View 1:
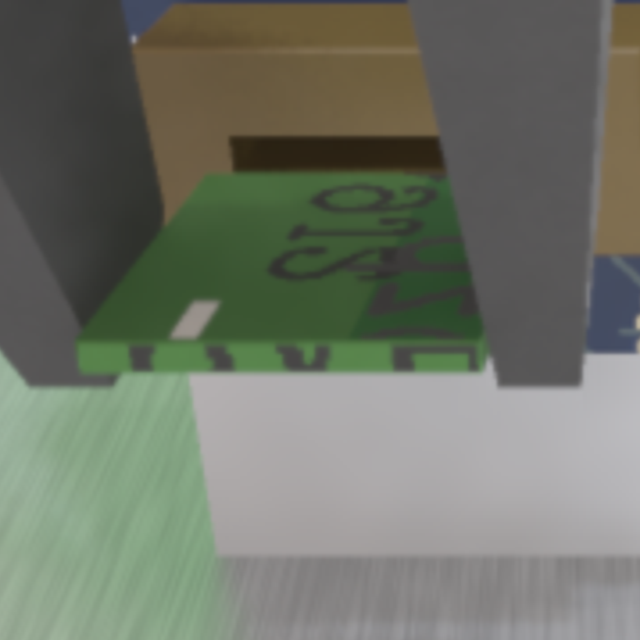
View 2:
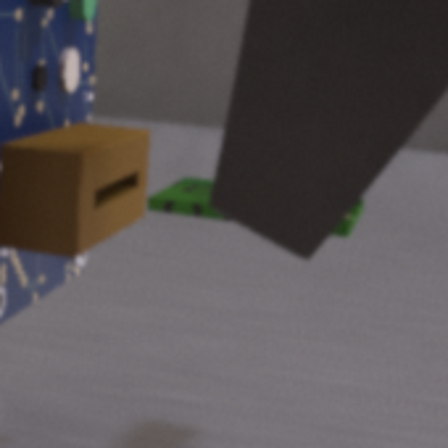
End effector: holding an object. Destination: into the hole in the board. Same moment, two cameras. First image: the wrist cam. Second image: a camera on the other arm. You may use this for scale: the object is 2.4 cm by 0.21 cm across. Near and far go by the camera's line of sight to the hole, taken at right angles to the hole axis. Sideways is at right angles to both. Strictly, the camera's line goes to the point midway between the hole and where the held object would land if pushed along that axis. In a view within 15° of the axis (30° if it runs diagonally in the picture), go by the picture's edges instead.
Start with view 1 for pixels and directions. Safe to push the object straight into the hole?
Yes. It's lined up and straight, so slide it straight in.
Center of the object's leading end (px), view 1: (375, 186)
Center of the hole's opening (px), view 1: (395, 156)
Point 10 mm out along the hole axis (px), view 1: (372, 199)
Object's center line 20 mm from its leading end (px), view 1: (319, 285)
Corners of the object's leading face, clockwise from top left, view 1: (207, 172), (539, 172), (541, 200), (211, 200)
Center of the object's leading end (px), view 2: (166, 192)
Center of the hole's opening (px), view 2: (117, 189)
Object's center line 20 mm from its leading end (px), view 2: (284, 207)
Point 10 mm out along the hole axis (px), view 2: (174, 196)
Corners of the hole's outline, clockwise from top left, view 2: (95, 190), (139, 170), (137, 187), (93, 210)
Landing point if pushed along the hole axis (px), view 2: (118, 186)
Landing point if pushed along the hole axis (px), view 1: (394, 150)
